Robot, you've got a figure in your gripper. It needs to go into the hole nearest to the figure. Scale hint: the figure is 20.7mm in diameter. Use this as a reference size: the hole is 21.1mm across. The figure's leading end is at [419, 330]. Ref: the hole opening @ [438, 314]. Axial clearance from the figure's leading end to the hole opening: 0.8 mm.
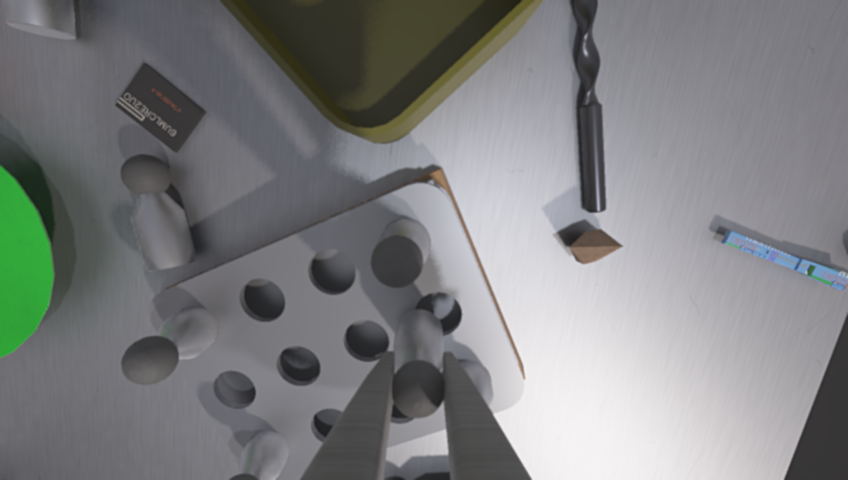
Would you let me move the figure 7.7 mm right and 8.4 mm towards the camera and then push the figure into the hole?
Not yet. Tilt the figure's tail end 3.9 deg left, pivoting on its leading end. Then make that move, and push it straight in.
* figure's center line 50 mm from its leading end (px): [418, 403]
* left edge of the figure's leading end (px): [397, 328]
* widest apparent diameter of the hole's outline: 48 px
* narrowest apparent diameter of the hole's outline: 44 px
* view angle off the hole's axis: 24.5 deg
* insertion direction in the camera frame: [0.06, -0.24, 0.97]
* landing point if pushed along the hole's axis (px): [419, 329]
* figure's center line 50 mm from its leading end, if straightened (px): [407, 402]
